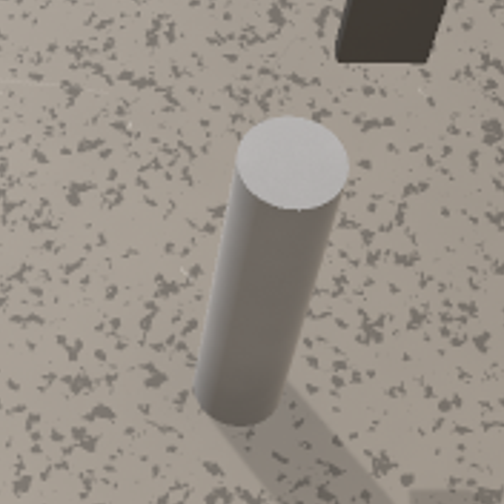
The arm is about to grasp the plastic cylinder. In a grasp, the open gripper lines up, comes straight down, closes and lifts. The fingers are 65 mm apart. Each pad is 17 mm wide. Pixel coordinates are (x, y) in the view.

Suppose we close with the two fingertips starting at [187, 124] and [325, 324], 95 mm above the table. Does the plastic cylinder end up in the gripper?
Yes.
